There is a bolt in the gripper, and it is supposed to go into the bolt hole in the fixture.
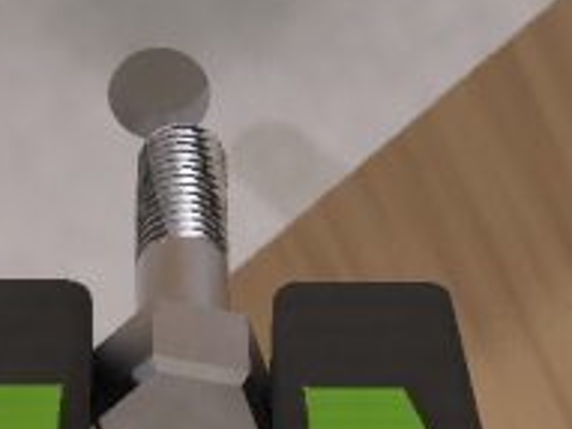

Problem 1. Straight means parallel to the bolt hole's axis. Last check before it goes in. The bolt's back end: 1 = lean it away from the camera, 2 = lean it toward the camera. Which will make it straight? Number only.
2

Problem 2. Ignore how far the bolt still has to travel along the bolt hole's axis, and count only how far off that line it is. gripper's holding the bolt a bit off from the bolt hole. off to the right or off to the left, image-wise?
to the right

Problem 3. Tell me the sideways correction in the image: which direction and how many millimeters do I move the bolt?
Left, 1.6 mm

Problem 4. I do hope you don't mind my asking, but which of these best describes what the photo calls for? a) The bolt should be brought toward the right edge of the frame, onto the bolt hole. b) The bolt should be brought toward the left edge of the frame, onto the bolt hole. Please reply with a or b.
b
